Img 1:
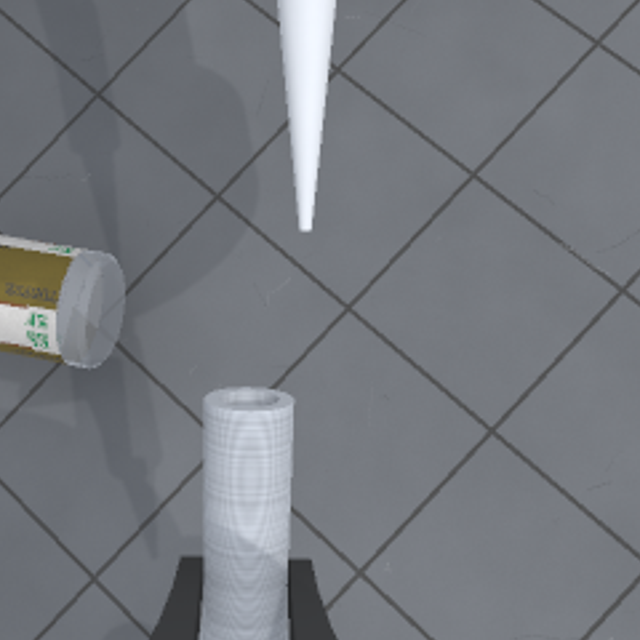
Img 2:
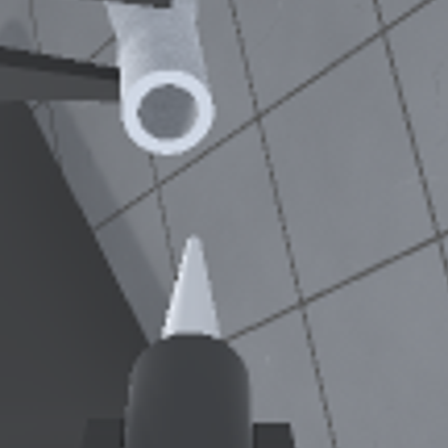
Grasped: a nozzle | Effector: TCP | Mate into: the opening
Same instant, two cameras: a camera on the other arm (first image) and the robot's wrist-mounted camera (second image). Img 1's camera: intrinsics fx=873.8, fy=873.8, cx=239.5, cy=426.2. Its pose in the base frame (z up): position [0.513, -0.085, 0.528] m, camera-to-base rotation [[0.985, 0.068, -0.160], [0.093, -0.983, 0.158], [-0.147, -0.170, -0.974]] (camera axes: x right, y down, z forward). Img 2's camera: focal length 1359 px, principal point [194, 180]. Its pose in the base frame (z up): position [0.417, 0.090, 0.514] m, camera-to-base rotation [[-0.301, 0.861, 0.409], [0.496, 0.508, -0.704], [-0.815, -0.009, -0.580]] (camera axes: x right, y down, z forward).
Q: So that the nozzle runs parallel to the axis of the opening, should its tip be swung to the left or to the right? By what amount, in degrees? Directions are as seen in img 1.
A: 2.0 degrees left

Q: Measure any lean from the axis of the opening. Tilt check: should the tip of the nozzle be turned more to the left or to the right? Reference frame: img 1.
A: left

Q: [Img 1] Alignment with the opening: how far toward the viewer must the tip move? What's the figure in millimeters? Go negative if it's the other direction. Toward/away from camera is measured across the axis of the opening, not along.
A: 3.4

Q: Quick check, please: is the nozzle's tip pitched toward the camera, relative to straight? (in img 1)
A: No

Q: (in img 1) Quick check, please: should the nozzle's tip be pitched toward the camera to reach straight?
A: Yes
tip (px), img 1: [305, 229]
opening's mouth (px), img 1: [249, 398]
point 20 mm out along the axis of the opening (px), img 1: [252, 265]
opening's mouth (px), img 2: [168, 112]
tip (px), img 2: [193, 242]
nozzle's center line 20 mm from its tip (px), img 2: [191, 316]
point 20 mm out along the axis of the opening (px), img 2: [176, 173]
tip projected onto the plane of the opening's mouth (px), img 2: [181, 161]
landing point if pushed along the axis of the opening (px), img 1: [299, 394]

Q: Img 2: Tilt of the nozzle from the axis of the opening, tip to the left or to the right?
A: right
